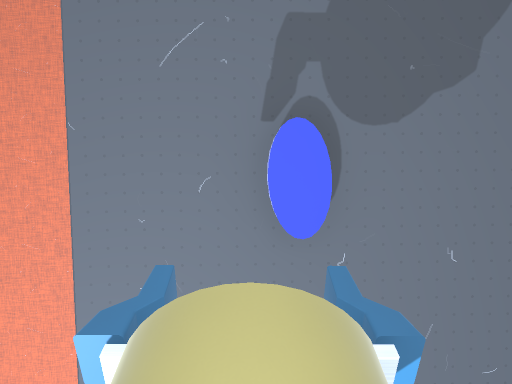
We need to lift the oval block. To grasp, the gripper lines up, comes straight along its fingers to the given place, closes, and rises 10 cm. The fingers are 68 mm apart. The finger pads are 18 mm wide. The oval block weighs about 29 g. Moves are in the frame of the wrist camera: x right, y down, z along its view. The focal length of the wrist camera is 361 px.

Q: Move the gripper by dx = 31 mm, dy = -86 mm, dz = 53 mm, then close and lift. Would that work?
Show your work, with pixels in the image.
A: Open fingertips: (247, 117) and (359, 118)
Their height above the table: 22 mm
Way in: clear.
Between the pads: nothing. They close 5 mm short of it.
Answer: No.

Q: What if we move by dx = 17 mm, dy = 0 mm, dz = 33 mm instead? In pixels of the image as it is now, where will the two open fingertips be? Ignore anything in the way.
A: (220, 266) and (344, 267)

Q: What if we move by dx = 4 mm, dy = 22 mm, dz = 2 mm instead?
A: (185, 329) and (333, 329)
